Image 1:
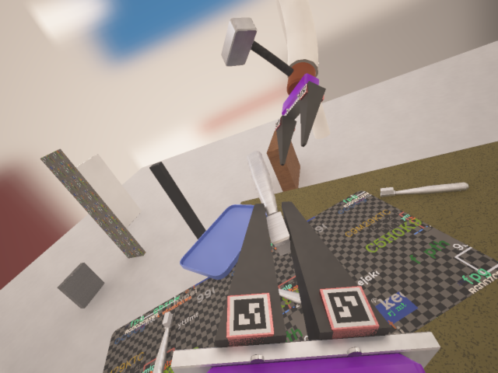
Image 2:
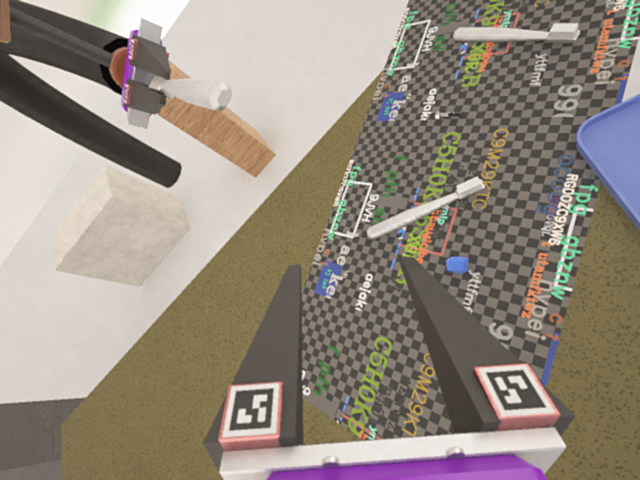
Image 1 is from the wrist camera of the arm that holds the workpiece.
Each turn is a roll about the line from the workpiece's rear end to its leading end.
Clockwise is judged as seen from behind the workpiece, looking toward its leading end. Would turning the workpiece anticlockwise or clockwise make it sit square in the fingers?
clockwise
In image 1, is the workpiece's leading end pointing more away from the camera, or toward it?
away
